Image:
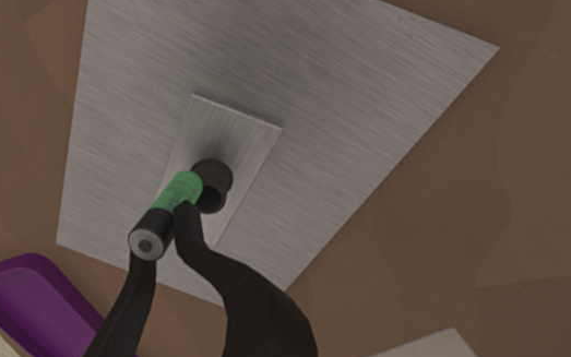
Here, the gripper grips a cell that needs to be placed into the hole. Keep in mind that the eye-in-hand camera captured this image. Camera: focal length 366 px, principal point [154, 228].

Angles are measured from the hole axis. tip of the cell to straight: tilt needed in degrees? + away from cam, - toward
-5.6°

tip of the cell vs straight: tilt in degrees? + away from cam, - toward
+5.6°

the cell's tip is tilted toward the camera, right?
no

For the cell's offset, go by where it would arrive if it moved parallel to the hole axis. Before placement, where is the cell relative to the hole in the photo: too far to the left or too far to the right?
It's too far to the left.

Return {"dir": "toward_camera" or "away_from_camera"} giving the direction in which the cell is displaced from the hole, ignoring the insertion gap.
{"dir": "toward_camera"}

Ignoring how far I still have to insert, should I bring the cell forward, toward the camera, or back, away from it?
I should bring it back.

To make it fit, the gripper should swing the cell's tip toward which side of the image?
Left
